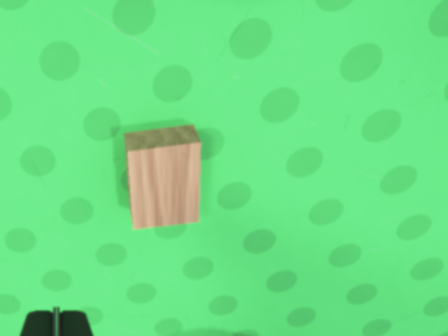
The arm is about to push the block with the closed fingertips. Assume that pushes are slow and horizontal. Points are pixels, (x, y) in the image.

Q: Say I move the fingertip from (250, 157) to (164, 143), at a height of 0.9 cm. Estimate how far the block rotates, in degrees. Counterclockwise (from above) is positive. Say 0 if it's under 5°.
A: 44
